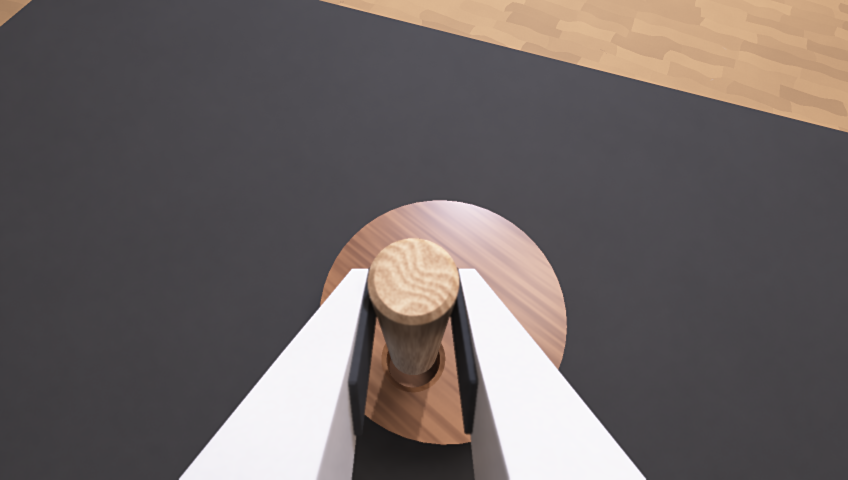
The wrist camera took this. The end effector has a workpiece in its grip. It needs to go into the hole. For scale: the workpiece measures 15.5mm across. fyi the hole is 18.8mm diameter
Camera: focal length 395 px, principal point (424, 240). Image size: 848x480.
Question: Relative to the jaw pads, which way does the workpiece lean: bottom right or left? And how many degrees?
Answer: 0°

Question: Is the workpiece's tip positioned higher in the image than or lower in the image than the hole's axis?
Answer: Higher

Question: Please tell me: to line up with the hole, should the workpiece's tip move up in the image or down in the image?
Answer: Down

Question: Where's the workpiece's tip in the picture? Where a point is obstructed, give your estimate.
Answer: (413, 351)

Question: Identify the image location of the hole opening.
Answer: (413, 358)

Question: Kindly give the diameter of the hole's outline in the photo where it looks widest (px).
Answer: 56 px

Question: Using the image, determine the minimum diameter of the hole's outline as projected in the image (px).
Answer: 54 px

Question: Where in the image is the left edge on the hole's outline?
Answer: (386, 358)

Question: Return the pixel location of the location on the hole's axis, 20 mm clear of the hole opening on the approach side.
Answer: (413, 347)

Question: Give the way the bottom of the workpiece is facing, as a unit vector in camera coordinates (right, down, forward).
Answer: [-0.02, 0.43, 0.90]

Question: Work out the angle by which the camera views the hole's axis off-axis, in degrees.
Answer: 9°

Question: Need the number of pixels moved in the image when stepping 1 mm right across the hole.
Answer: 2.9

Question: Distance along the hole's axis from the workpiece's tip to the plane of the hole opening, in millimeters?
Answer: Can't tell exactly when looking along the axis: about 2 to 17 mm. A side view would help.

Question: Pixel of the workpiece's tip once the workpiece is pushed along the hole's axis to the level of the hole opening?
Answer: (413, 354)

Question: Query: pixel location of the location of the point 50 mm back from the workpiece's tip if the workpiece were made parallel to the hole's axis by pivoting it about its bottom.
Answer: (413, 311)
